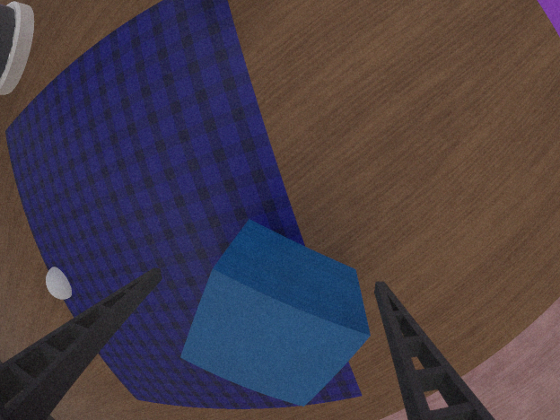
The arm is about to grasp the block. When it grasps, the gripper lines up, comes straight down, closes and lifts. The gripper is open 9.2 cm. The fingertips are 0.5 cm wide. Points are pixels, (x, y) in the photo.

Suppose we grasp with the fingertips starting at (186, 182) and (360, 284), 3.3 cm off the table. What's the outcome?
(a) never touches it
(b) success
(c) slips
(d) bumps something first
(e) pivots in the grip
a
